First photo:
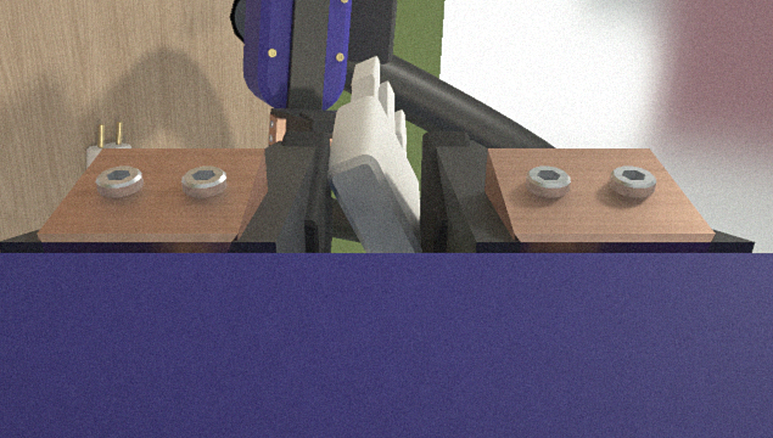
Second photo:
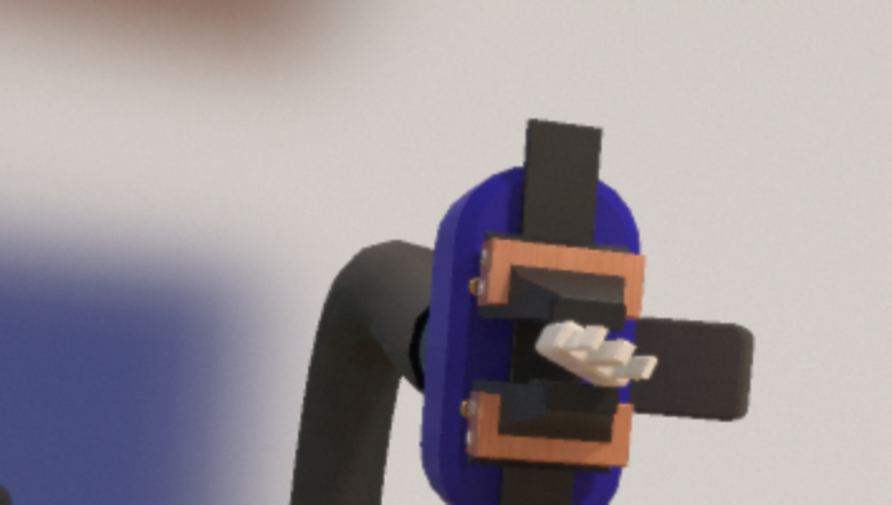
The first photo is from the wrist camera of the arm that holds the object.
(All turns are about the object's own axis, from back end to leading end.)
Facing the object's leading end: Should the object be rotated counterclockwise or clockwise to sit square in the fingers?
counterclockwise
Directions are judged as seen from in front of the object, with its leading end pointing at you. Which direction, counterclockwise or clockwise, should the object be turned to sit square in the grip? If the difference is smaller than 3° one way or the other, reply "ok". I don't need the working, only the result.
counterclockwise
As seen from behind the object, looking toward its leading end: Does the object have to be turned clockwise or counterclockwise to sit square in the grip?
clockwise
